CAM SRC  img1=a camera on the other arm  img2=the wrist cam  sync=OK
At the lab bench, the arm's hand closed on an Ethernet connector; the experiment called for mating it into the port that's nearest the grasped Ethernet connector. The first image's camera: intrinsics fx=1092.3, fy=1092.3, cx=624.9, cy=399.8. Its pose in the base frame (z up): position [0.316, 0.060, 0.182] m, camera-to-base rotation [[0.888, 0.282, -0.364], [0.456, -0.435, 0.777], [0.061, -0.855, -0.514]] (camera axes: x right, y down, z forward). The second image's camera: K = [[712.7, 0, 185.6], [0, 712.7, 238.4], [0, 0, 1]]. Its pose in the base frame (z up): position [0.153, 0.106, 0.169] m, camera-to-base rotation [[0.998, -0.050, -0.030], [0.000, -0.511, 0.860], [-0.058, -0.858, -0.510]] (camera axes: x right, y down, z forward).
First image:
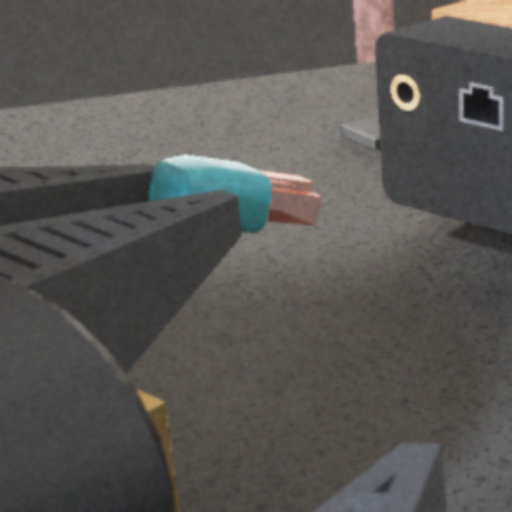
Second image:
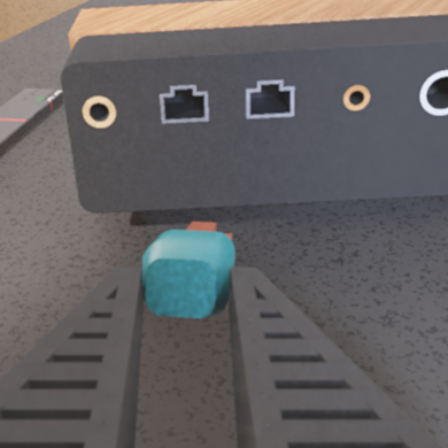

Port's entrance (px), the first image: [481, 109]
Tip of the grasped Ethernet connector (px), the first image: [301, 203]
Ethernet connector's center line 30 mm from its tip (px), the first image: [186, 191]
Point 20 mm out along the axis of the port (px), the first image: [438, 126]
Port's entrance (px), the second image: [184, 107]
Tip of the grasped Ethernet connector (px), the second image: [203, 247]
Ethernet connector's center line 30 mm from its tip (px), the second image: [183, 282]
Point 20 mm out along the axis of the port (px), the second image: [184, 133]
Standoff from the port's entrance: 77.1 mm
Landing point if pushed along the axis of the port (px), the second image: [198, 114]
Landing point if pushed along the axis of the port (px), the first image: [493, 121]
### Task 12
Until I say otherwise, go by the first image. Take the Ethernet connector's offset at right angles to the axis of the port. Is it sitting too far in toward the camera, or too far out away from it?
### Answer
Too far in toward the camera
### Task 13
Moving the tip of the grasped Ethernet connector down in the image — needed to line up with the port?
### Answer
No
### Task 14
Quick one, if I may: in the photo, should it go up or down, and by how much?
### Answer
Up, 4.2 mm
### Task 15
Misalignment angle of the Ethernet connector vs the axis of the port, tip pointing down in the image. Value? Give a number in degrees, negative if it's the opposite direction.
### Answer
21
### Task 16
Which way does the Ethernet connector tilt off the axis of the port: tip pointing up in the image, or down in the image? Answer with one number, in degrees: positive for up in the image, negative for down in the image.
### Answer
-21
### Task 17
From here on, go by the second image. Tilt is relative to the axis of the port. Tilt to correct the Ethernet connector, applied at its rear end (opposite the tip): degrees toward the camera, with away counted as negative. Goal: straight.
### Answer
-20°
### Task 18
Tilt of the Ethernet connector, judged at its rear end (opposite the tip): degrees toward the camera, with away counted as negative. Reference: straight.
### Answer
20°
